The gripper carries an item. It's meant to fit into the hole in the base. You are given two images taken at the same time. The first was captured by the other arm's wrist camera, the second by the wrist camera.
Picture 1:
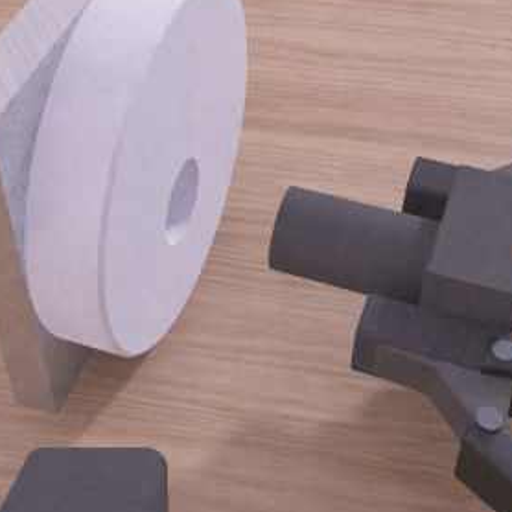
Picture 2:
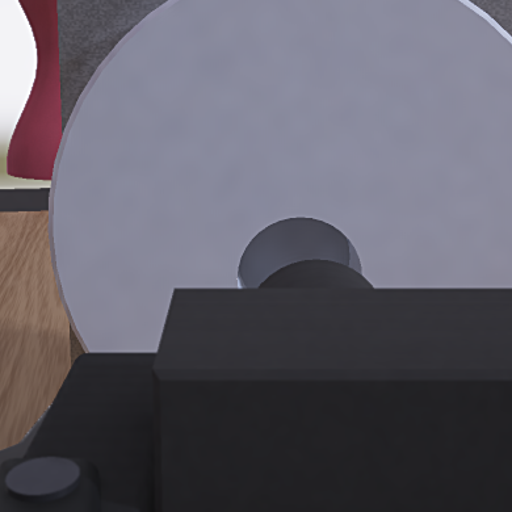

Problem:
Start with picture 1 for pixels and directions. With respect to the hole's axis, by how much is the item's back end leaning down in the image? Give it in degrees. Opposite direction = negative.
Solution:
0.2
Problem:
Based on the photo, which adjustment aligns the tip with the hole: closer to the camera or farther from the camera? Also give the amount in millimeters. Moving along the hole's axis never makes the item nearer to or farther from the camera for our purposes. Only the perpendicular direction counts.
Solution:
closer, 0.3 mm
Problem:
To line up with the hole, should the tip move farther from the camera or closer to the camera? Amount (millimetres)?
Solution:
closer, 0.3 mm
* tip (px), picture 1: (281, 227)
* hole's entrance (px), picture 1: (182, 201)
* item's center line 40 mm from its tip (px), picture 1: (474, 277)
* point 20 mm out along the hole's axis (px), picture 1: (272, 224)
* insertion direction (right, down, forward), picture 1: [-0.94, -0.25, 0.23]
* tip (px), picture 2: (315, 329)
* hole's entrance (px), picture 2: (299, 278)
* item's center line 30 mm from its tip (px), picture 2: (349, 446)
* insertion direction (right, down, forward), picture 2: [0.00, -0.17, 0.99]
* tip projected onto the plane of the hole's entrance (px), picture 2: (300, 280)
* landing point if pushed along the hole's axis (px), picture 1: (183, 202)
